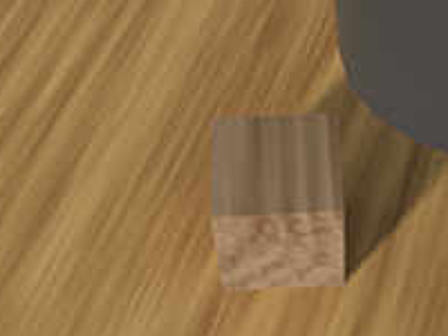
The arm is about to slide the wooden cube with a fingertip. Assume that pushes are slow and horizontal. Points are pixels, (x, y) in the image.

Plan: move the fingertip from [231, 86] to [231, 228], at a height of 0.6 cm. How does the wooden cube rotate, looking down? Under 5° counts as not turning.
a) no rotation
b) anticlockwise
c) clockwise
b
